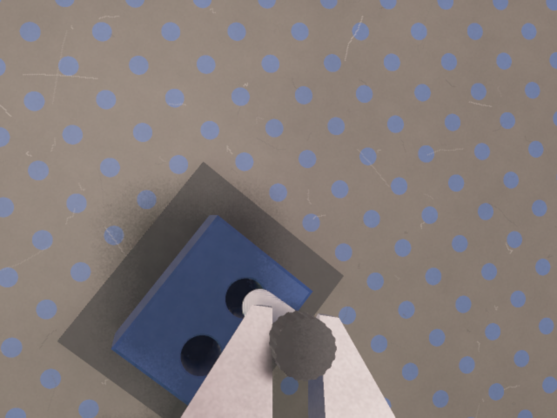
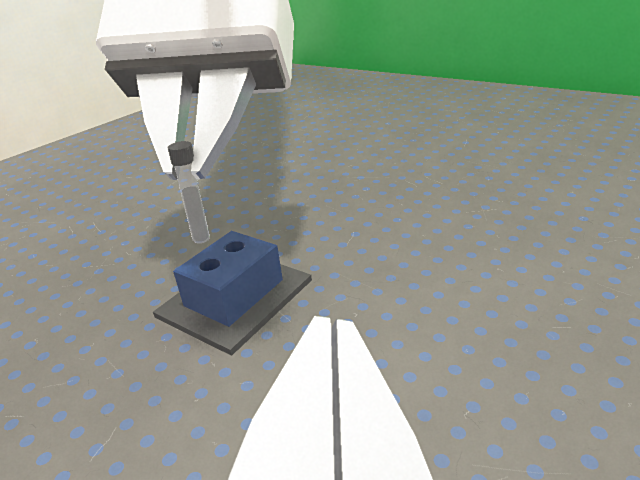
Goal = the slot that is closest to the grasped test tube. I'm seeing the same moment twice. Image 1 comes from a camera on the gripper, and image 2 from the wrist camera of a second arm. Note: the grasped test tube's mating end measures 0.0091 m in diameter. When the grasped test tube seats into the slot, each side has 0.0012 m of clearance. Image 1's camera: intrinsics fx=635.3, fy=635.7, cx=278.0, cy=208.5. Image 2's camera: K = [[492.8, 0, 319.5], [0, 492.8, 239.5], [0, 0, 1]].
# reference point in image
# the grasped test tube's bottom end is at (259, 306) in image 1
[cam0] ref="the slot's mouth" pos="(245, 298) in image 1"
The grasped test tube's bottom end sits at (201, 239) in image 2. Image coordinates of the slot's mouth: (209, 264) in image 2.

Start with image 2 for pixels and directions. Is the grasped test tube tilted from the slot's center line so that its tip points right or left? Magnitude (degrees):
1 degree left
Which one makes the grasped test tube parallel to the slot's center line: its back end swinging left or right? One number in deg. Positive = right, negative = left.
-1
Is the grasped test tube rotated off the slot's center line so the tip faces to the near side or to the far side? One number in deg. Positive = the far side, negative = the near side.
0
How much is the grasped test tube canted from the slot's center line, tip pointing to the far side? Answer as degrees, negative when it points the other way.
0
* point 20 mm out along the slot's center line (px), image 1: (257, 308)
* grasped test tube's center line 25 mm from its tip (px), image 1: (277, 322)
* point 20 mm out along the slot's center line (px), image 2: (201, 233)
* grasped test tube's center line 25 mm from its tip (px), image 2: (191, 197)
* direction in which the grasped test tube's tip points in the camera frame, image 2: [0.07, 0.85, 0.53]
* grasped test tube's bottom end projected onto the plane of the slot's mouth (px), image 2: (207, 264)
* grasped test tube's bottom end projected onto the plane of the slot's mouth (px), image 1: (249, 298)
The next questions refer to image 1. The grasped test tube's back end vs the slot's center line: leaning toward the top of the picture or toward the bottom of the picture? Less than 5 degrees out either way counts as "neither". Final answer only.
neither
